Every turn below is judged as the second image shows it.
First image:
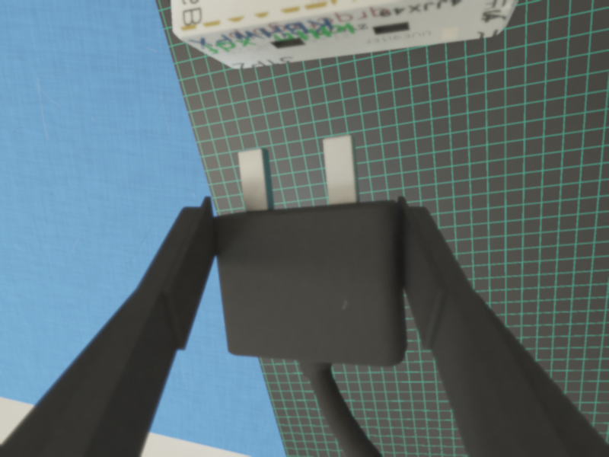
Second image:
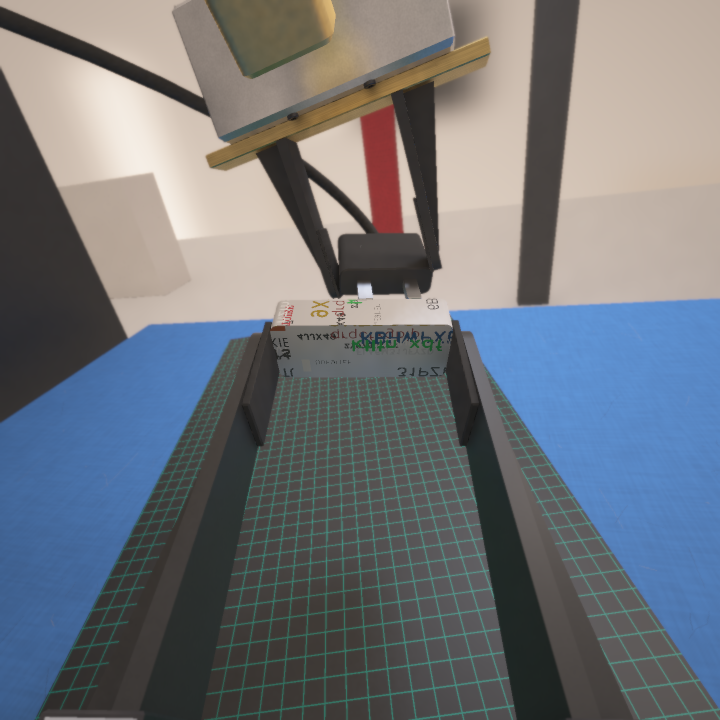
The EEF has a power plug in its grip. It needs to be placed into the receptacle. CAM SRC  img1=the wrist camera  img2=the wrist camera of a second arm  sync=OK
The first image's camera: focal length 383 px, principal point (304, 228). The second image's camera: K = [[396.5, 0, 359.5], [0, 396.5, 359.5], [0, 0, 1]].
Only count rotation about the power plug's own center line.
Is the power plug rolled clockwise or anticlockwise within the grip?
Clockwise
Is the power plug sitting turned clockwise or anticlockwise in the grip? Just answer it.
Clockwise
